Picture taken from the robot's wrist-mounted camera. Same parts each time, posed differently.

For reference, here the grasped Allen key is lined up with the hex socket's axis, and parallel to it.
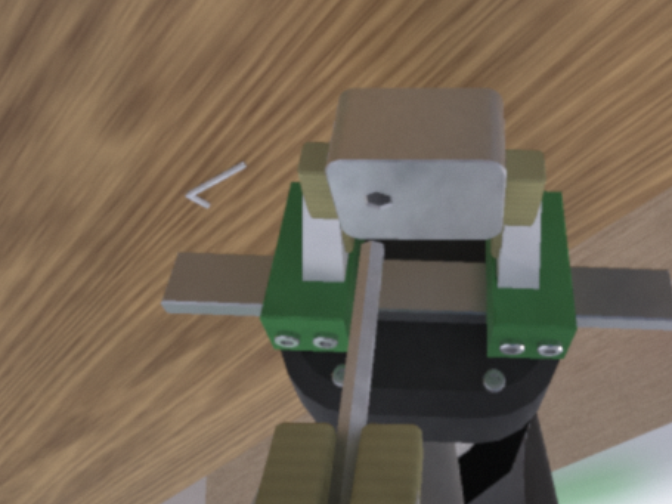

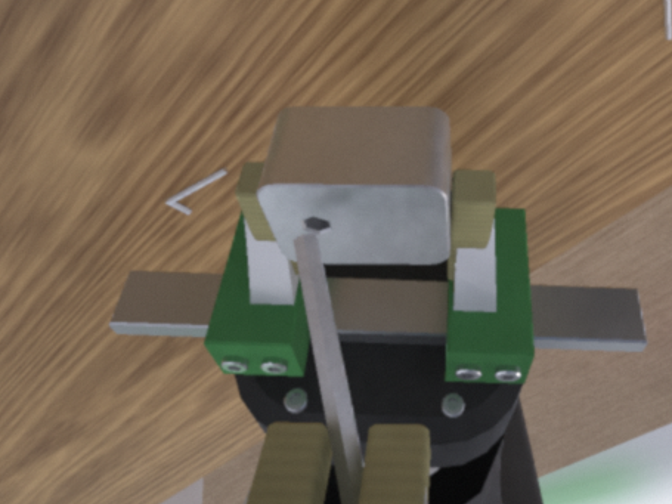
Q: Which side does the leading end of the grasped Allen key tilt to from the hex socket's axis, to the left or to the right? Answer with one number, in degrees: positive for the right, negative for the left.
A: -20.2
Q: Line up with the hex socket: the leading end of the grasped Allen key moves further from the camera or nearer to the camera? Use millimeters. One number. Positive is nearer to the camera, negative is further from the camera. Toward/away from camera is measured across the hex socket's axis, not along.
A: -3.5
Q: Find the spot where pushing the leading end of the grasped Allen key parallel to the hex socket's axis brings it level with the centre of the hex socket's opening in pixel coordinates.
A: (310, 212)
